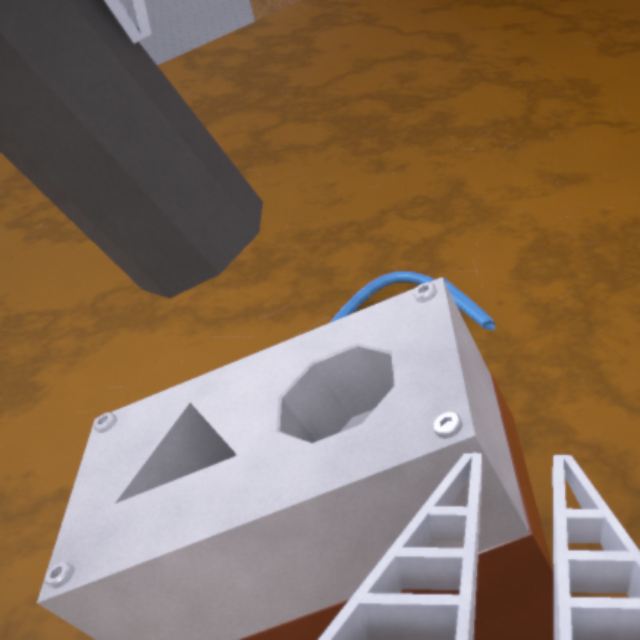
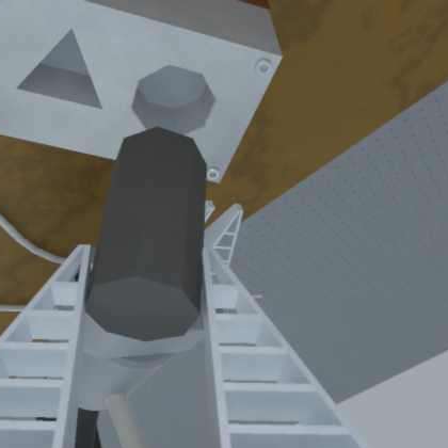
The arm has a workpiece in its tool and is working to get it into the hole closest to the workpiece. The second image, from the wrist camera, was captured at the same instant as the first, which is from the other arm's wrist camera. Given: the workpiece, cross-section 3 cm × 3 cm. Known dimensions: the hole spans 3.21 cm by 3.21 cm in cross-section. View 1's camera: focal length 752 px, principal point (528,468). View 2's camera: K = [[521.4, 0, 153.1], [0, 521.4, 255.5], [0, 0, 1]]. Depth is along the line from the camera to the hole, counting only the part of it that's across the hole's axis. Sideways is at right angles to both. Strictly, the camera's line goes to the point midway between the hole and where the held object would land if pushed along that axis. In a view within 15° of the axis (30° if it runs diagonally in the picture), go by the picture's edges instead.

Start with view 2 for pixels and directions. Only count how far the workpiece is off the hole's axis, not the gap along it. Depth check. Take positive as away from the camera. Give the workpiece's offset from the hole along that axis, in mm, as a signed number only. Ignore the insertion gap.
-6.1

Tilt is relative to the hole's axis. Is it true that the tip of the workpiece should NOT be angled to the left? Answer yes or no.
no

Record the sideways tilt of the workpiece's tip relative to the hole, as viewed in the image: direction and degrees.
Right, 5°

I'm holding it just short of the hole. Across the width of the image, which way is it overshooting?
To the left.

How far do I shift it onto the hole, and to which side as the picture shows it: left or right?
5.3 mm to the right
